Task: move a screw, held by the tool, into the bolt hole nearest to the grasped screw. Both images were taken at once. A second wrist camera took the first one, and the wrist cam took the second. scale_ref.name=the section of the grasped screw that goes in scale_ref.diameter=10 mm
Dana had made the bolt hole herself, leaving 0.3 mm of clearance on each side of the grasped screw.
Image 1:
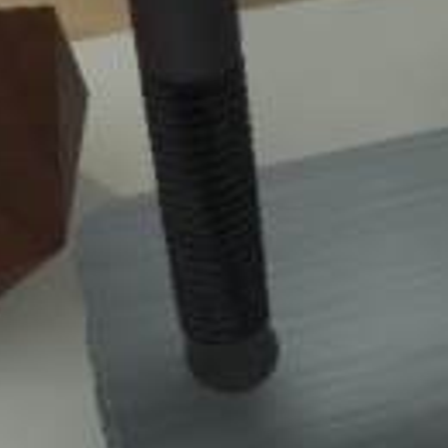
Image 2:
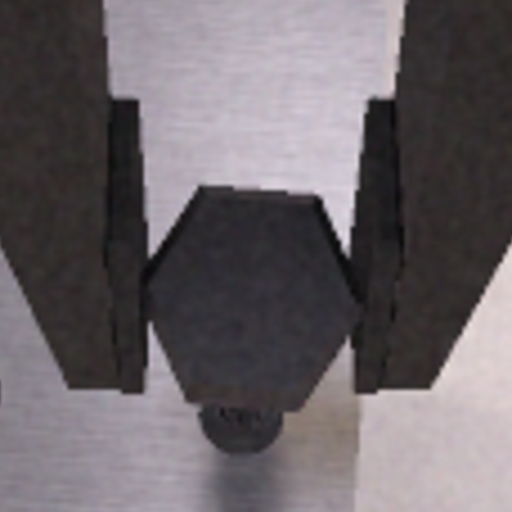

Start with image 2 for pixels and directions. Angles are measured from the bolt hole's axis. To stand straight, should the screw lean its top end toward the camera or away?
away

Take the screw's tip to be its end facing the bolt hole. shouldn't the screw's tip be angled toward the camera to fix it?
yes

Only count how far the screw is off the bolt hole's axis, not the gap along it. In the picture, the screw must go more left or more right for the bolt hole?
More left

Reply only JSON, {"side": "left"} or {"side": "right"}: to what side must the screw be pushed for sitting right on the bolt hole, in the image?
{"side": "left"}

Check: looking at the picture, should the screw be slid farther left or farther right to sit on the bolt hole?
Farther left
